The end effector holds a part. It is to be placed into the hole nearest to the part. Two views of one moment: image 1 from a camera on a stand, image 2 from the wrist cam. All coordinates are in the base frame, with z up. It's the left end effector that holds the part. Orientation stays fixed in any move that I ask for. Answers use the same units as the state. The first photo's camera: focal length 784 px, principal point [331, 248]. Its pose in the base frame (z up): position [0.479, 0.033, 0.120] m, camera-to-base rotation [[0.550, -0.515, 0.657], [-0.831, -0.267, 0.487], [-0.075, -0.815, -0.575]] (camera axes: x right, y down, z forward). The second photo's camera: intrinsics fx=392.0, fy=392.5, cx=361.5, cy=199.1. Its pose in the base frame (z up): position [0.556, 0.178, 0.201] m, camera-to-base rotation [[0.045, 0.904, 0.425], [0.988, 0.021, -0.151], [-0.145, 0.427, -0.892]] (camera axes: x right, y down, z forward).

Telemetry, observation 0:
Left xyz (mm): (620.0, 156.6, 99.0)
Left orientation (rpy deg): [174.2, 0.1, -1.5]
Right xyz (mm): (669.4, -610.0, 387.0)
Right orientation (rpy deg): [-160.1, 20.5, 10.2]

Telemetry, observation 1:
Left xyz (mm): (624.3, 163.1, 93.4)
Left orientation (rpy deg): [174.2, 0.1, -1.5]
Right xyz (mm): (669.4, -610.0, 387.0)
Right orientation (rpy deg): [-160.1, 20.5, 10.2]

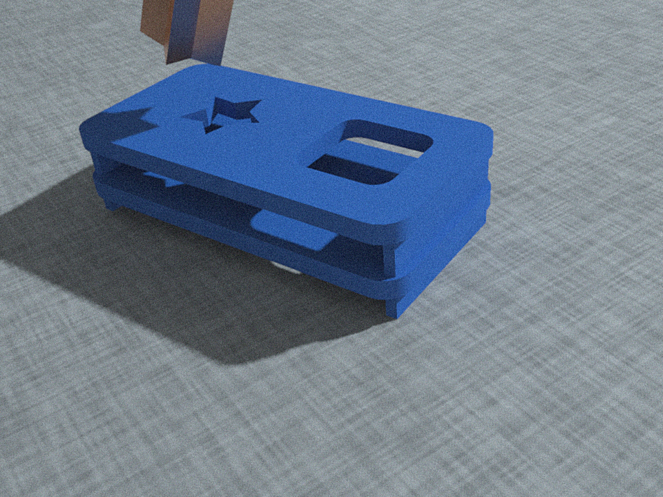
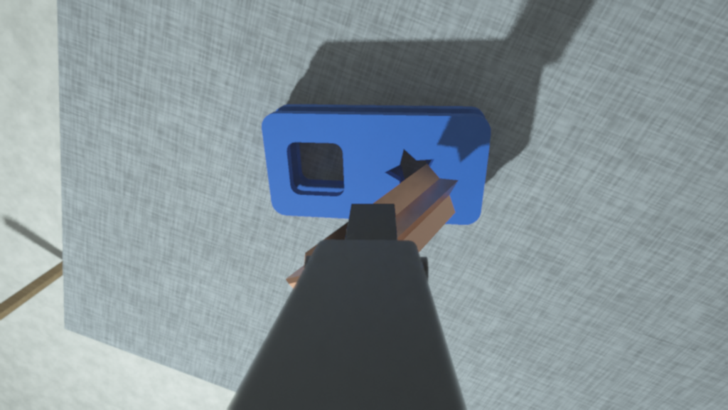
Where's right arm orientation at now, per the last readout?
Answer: [-160.1, 20.5, 10.2]
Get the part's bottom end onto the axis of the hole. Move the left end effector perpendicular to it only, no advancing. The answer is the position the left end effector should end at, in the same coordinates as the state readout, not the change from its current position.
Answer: (623.6, 152.4, 93.4)
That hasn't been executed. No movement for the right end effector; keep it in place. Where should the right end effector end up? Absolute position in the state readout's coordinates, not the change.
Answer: (669.4, -610.0, 387.0)
